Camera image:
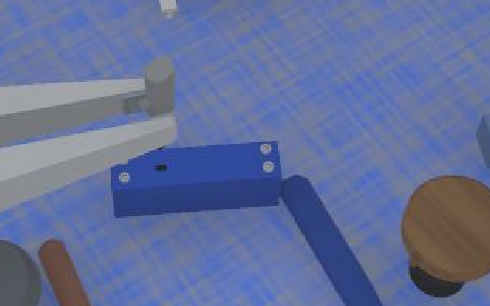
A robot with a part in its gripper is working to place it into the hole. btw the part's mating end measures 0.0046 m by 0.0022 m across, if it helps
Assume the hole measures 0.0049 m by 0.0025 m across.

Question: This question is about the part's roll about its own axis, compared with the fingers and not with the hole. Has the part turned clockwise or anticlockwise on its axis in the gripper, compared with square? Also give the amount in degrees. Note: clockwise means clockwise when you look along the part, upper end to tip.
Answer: Unclear from this view: probably between 4° anticlockwise and 41° anticlockwise. A closer look or another angle would help.
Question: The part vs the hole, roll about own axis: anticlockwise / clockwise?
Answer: Anticlockwise
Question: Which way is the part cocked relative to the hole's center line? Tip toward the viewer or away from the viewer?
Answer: Away
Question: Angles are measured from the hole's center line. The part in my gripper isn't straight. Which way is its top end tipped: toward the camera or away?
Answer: Toward the camera.
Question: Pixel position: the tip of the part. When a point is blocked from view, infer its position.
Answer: (162, 145)
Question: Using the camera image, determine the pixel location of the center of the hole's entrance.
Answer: (161, 168)
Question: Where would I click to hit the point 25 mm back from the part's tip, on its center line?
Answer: (161, 117)
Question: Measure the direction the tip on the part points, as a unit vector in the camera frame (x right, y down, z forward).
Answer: [-0.05, 0.49, 0.87]
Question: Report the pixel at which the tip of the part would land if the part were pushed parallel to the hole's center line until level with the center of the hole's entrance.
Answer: (163, 170)
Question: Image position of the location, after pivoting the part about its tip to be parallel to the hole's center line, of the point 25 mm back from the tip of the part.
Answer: (160, 113)
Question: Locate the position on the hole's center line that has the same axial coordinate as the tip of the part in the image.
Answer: (160, 143)
